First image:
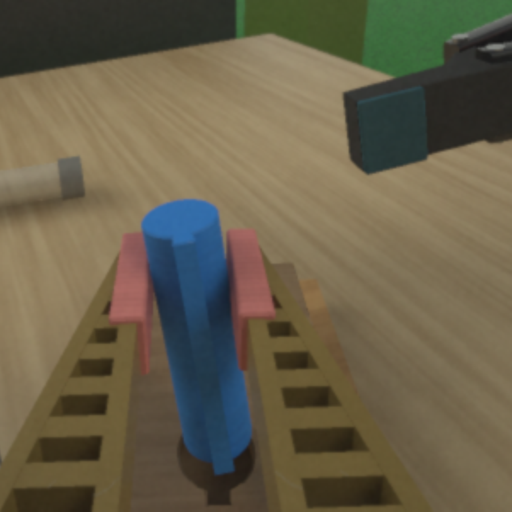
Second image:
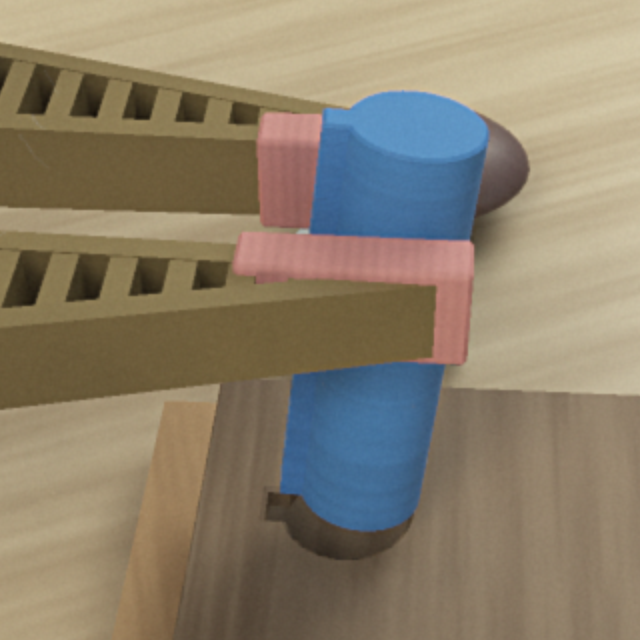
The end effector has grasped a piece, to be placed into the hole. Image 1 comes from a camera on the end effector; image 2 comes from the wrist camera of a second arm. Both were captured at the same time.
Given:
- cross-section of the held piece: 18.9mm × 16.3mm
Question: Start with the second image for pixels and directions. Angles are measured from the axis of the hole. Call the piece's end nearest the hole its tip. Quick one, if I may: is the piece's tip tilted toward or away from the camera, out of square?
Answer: Toward

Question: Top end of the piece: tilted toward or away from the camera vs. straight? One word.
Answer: away

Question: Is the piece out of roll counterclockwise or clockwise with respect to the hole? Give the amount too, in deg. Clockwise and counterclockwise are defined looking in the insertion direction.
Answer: Counterclockwise, 5°

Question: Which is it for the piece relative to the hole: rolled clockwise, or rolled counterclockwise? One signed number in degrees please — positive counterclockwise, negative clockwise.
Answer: 5

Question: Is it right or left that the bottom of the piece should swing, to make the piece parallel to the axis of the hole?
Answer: Right

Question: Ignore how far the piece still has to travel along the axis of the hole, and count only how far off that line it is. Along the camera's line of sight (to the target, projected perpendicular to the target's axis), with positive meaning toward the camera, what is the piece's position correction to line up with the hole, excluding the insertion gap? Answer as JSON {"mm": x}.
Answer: {"mm": -0.7}
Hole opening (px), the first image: (216, 451)
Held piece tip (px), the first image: (217, 431)
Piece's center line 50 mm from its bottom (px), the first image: (184, 243)
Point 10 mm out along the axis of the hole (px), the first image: (215, 421)
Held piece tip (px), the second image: (359, 490)
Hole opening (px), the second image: (346, 507)
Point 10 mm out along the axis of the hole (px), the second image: (345, 458)
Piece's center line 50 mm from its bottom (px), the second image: (410, 171)
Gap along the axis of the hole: 4.2 mm
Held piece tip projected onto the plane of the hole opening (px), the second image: (359, 510)
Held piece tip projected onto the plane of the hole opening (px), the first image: (217, 443)

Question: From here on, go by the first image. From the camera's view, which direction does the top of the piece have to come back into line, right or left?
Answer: Right

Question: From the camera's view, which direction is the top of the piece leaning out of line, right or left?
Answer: Left
